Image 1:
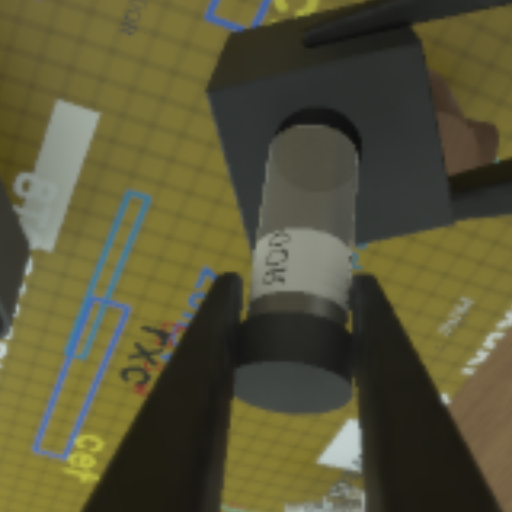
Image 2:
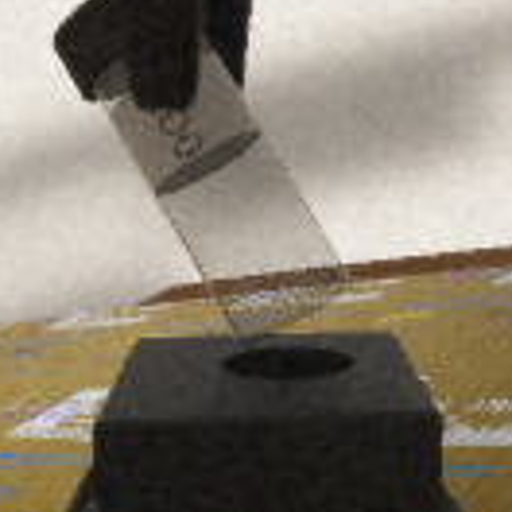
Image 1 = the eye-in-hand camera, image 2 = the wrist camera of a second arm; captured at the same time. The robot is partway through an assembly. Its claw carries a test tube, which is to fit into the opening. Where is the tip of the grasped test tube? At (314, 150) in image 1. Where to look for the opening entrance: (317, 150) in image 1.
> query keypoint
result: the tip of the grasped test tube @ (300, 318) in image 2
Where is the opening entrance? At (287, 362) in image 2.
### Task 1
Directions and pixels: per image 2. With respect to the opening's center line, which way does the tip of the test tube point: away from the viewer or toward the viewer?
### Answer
Toward
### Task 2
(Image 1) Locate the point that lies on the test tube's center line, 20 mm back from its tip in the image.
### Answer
(303, 252)
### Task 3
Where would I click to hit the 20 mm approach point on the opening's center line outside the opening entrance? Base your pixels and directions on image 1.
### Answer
(319, 193)
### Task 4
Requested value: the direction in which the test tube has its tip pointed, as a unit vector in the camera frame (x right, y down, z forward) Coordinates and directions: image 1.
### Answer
[0.12, -0.81, 0.57]
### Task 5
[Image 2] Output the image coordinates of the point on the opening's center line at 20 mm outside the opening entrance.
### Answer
(282, 187)
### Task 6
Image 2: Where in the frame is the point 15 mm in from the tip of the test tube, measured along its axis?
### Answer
(234, 205)
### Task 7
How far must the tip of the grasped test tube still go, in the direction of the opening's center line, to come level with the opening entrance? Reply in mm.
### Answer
5.0 mm
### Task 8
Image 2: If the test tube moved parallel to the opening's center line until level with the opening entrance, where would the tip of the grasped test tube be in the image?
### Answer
(301, 361)
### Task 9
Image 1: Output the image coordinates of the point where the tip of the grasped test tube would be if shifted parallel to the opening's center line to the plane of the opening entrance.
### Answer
(313, 141)
